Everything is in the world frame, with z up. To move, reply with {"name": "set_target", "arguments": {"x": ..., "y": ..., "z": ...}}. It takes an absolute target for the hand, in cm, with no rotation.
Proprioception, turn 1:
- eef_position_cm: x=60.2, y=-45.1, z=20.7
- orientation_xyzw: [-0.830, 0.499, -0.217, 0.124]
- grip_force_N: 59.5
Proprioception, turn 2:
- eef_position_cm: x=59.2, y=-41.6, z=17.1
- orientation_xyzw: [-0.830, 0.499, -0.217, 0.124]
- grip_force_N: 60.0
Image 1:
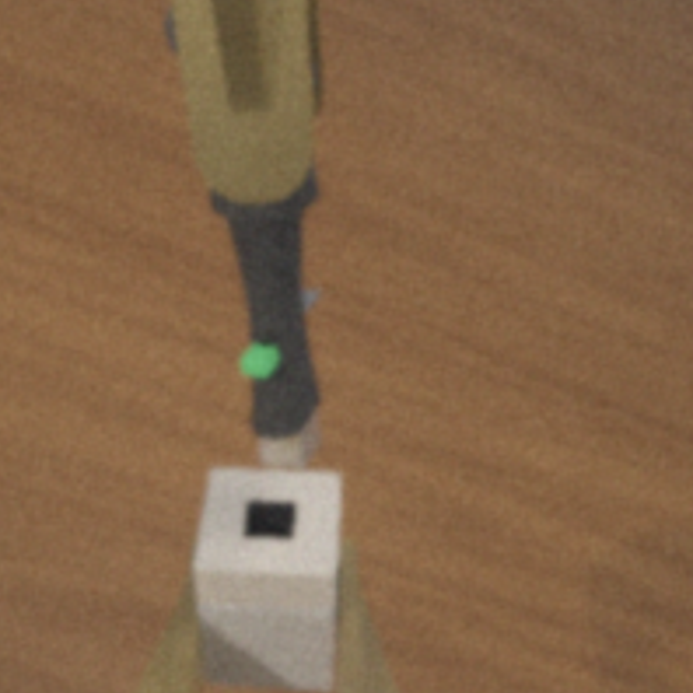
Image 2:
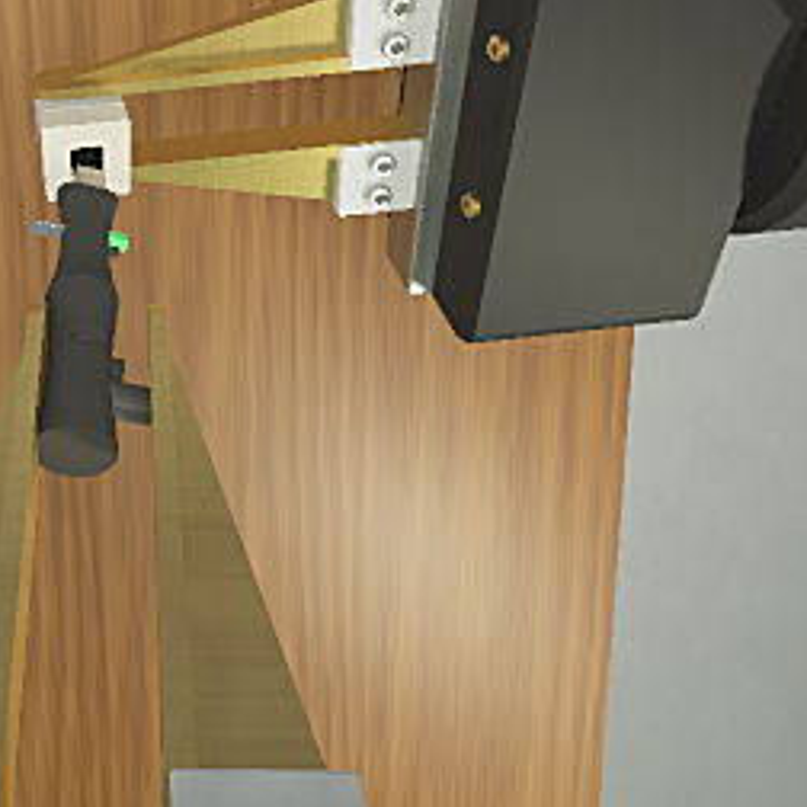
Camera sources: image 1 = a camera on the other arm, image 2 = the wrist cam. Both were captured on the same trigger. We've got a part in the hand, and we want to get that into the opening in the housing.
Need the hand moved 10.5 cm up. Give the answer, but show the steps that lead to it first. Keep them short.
Now at x=59.2, y=-41.6, z=17.1
Move by x=0.0, y=0.0, z=10.5
x: 59.2 + 0.0 = 59.2
y: -41.6 + 0.0 = -41.6
z: 17.1 + 10.5 = 27.6
So: {"name": "set_target", "arguments": {"x": 59.2, "y": -41.6, "z": 27.6}}
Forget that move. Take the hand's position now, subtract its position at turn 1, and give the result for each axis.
x=-1.0, y=3.5, z=-3.6
